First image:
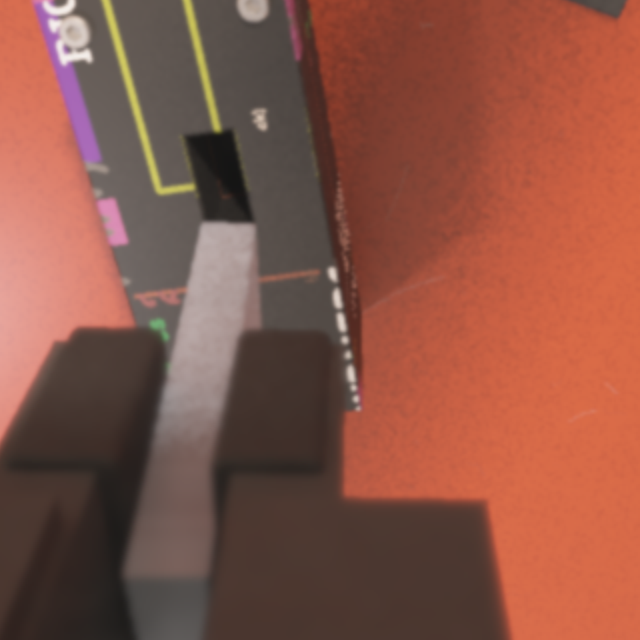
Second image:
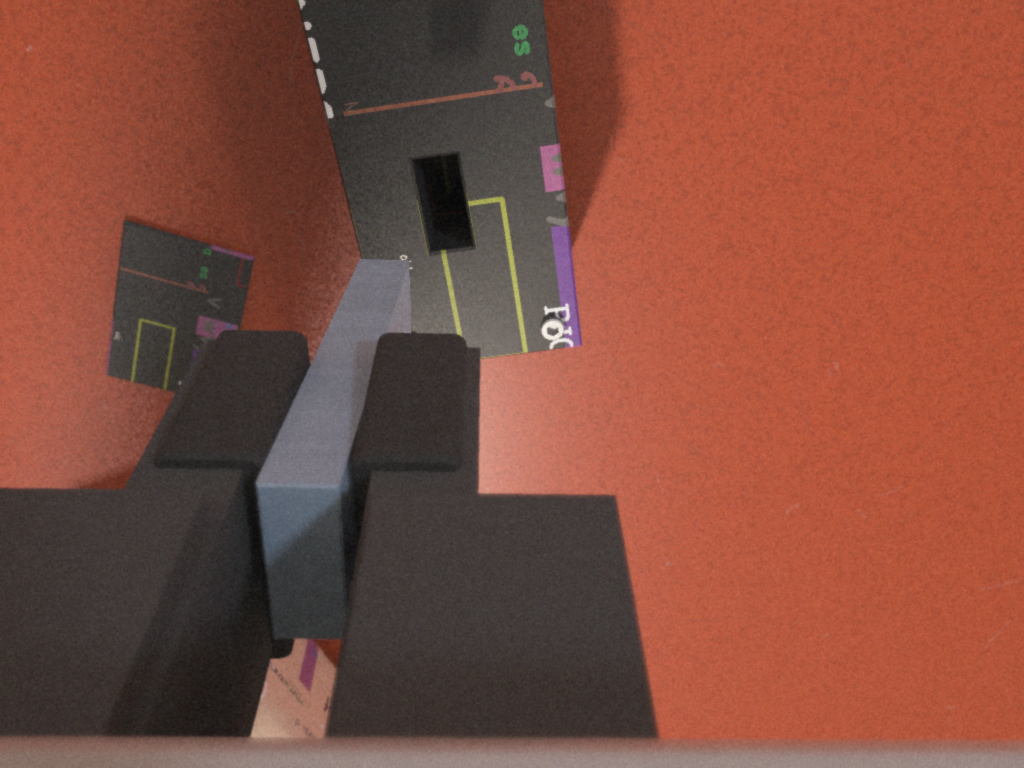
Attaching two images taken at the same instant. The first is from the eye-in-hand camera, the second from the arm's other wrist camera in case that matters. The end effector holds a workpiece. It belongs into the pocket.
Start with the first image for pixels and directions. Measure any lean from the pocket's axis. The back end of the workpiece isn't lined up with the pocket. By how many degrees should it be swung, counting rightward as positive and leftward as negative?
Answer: -3°
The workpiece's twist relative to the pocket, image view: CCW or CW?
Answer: CW
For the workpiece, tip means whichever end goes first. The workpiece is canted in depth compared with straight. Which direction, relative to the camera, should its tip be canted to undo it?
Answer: Away from the camera
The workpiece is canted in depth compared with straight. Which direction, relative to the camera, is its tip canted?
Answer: Toward the camera
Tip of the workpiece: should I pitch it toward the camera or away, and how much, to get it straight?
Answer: Away, 6°
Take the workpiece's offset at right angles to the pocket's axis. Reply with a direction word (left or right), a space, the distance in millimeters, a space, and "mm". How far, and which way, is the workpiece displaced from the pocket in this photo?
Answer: right 5.7 mm
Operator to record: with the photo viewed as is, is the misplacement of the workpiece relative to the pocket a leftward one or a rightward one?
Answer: Rightward
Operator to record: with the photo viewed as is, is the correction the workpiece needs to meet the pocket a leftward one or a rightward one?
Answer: Leftward
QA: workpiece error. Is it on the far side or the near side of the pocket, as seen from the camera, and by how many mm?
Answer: Near side, 3.7 mm
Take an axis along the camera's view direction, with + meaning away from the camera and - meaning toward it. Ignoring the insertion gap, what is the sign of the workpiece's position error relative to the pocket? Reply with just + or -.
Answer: -
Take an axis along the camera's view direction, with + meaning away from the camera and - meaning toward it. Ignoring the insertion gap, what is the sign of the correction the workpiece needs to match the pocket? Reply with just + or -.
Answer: +
